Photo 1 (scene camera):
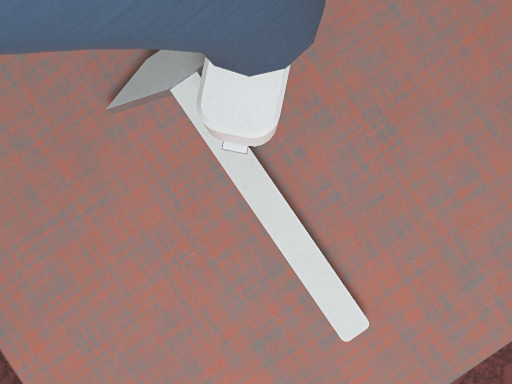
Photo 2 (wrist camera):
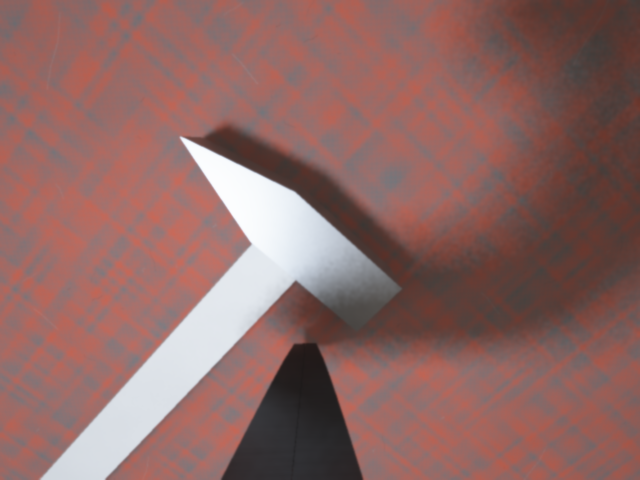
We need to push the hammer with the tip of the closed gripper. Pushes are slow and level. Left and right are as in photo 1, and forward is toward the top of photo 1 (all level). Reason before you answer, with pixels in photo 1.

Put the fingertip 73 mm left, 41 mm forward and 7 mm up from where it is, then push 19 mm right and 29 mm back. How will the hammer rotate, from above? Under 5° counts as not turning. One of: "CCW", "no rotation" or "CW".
Center of mass: [189, 82]
Path: [151, 25] to [178, 65]
The line of the push goes through the center of mass.
That leaves almost no lever to turn it.
Answer: no rotation
